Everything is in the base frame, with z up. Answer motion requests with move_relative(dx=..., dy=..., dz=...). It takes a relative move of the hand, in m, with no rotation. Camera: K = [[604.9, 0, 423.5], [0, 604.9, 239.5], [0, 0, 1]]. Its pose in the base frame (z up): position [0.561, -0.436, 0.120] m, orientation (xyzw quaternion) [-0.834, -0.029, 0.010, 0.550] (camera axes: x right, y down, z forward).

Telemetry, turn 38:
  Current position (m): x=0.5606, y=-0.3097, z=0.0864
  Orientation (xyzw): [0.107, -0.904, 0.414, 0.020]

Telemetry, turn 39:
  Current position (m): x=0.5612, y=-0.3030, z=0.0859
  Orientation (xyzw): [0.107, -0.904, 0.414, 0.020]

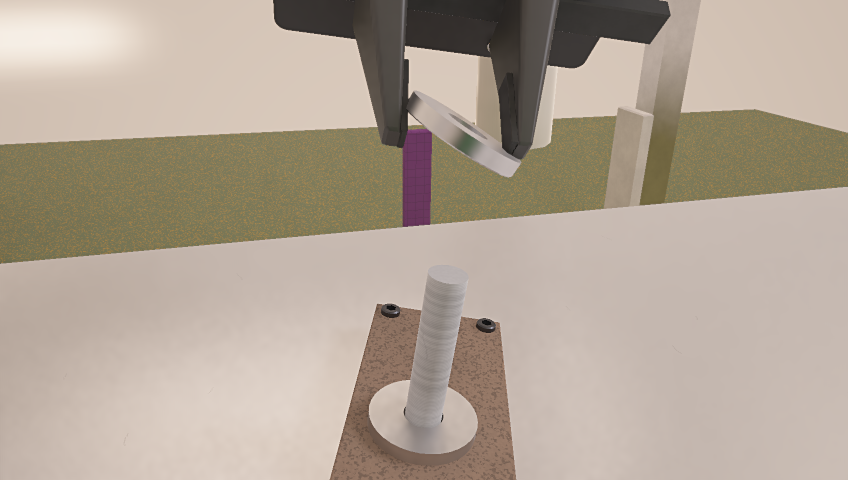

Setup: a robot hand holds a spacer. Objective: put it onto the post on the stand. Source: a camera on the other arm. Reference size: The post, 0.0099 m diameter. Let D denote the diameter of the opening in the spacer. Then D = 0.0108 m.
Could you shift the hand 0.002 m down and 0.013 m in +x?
move_relative(dx=0.0130, dy=0.0000, dz=-0.0020)
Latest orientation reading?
[0.107, -0.904, 0.414, 0.020]
